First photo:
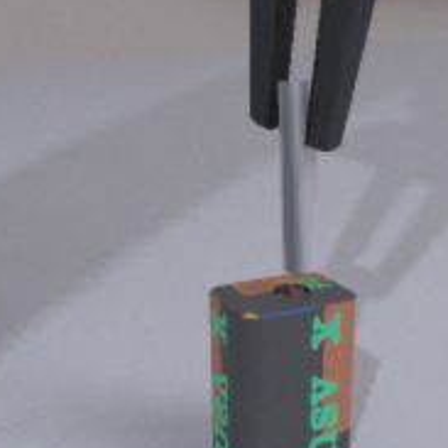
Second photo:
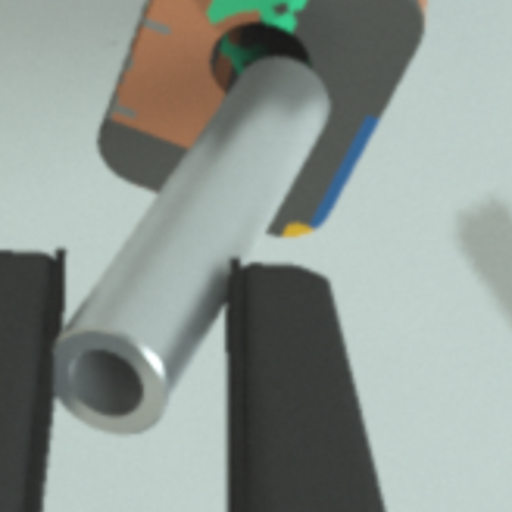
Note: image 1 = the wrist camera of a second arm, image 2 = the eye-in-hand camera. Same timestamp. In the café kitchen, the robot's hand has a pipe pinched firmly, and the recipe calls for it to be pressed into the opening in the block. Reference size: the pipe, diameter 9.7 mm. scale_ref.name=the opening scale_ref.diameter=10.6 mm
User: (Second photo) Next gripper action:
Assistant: Swing the pipe's back end 10 deg to the right and 6 deg further from the camera, pivoting on its tip. Move the pipe 3 mm to the left and 1 mm further from the camera. Then slide it straight in.
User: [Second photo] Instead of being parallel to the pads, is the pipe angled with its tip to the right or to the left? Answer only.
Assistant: Right
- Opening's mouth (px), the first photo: [292, 290]
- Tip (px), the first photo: [300, 270]
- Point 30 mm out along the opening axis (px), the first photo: [293, 181]
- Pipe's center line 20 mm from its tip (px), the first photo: [299, 195]
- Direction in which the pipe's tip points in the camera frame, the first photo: [0.03, 0.97, 0.24]
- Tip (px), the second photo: [281, 101]
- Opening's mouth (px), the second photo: [260, 65]
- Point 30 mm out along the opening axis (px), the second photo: [218, 250]
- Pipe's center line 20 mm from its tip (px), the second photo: [222, 196]
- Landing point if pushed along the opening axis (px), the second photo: [288, 67]
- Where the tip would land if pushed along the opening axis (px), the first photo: [300, 292]
